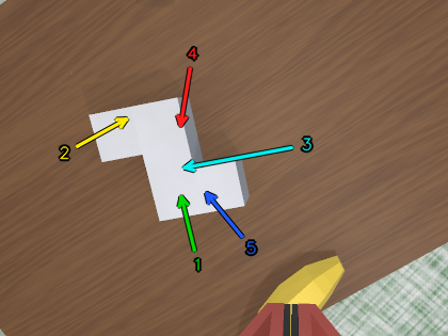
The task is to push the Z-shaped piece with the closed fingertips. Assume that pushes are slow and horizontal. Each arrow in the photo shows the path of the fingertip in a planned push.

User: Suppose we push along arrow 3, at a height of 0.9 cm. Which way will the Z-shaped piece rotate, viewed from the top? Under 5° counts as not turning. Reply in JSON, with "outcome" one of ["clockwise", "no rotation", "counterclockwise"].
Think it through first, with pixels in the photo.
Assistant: The push goes from [291, 147] to [184, 167].
In the photo, it goes mostly left.
The center of mass is at [174, 158].
The push's line passes below the center of mass.
Pushing left, below the center of mass, turns it clockwise.
Answer: {"outcome": "clockwise"}
